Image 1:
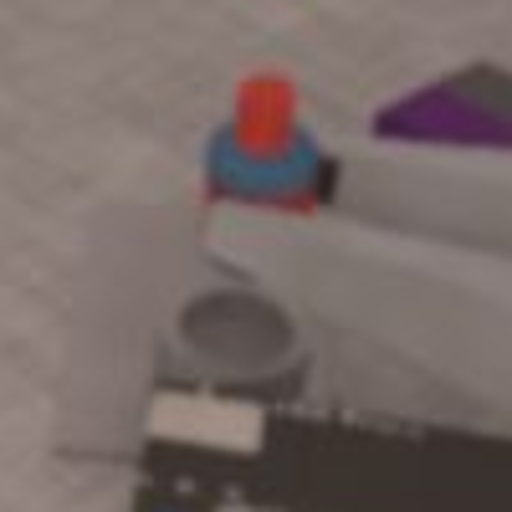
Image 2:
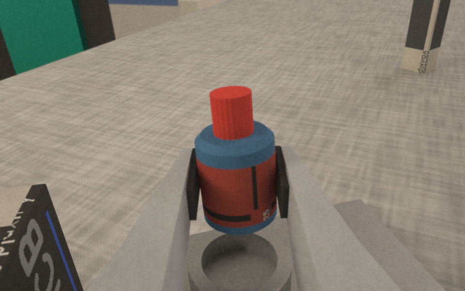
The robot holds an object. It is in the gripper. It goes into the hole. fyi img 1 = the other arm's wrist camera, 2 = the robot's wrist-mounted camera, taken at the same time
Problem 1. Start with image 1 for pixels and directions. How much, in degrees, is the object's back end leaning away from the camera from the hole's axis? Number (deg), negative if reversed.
-1

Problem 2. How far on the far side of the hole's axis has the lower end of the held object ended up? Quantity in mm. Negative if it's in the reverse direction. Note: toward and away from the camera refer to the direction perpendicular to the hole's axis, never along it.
0.9

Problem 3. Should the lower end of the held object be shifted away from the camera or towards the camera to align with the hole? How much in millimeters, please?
towards, 0.9 mm

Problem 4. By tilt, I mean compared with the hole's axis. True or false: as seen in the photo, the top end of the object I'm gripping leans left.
True

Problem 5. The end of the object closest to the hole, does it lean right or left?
It leans right.
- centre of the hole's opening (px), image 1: (237, 325)
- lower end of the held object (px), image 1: (255, 254)
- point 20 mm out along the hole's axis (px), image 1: (248, 257)
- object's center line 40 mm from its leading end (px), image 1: (265, 97)
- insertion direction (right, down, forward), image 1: [-0.08, 0.72, 0.69]
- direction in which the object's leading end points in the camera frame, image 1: [0.00, 0.71, 0.70]
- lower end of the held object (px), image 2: (240, 215)
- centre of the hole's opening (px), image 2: (239, 258)
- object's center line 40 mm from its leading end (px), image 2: (230, 98)
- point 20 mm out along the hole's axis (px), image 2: (237, 214)
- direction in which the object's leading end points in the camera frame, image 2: [0.08, 0.90, 0.42]
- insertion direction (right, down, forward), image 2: [0.05, 0.87, 0.49]
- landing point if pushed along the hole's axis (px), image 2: (242, 260)
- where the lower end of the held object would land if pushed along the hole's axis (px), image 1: (243, 324)
